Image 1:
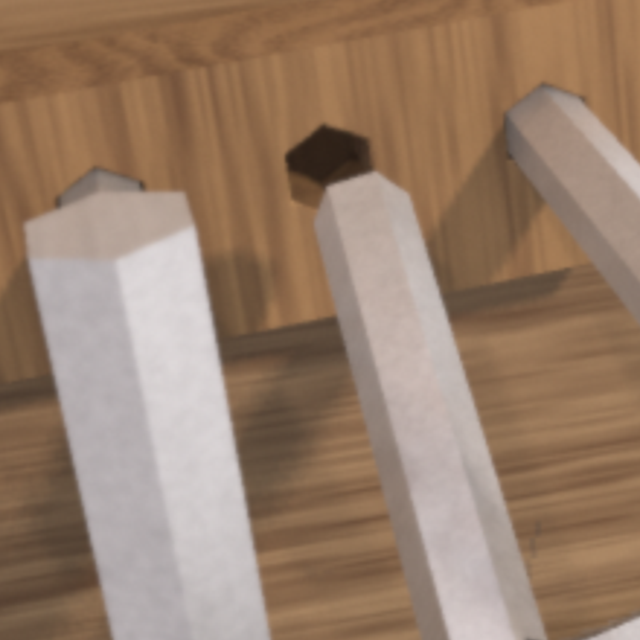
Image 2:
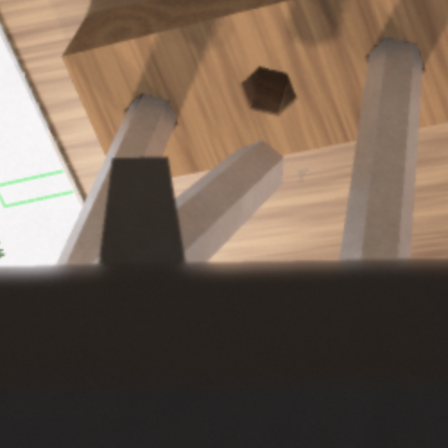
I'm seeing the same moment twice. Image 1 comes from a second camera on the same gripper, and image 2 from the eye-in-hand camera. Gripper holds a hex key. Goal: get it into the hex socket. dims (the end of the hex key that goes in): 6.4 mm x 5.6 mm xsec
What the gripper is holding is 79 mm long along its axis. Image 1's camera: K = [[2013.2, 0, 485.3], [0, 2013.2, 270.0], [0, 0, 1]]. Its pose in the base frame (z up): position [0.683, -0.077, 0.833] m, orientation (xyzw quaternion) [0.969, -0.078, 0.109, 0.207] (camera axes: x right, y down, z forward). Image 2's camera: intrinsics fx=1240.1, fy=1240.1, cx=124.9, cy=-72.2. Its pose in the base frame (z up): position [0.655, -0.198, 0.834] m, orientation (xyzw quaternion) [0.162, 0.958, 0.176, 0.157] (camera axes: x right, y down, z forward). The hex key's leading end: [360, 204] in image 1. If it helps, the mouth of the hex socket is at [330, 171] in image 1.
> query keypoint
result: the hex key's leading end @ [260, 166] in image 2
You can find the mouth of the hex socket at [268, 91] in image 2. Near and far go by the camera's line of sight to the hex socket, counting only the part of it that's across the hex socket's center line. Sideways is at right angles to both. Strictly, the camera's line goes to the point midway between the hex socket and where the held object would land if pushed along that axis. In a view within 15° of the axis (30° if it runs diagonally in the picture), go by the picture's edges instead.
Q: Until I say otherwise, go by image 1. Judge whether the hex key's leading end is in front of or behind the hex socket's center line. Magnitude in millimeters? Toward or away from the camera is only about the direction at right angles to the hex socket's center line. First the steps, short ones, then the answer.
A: Image 1: tip at [360, 204], hex socket at [330, 171]
Image 2: tip at [260, 166], hex socket at [268, 91]
Let g be the gap along the axis, d the offset away from image 1's camera, and s the offset to the right in image 1
s ≈ 0.8 mm
In image 1 it looks 2.8 mm out along the axis: 0.38 g + 0.92 d - 0.01 s = 2.8
In image 2 it looks 8.6 mm out along the axis: 0.52 g - 0.54 d + 0.66 s = 8.6
Solving: g = 13.1 mm, d = -2.4 mm
=> in front, 2.4 mm
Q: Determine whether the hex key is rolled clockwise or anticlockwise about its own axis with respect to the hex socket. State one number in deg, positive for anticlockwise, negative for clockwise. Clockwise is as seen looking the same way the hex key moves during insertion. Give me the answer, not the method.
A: -21
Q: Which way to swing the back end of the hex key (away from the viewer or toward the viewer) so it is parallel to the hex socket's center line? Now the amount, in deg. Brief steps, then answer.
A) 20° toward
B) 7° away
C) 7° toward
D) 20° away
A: Tip at [360, 204]
30 mm back along its center line: [464, 573]
If it were straight, that would be at [468, 411]
The difference has a component of 163.2 px away from the viewer
At about 15.95 px/mm, that's 163.2 / 15.95 = 10.2 mm
Its back end leans asin(10.2 / 30) = 20° that way, so its tip points toward the viewer
=> A
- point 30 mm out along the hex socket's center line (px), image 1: [420, 348]
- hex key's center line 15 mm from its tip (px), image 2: [226, 196]
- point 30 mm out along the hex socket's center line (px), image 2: [227, 238]
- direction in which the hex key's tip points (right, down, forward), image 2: [0.33, -0.03, 0.94]
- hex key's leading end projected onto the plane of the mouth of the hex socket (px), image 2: [275, 108]
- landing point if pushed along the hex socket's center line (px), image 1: [325, 139]
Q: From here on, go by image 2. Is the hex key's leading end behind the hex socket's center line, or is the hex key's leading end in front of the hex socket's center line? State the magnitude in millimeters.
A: behind, 2.1 mm
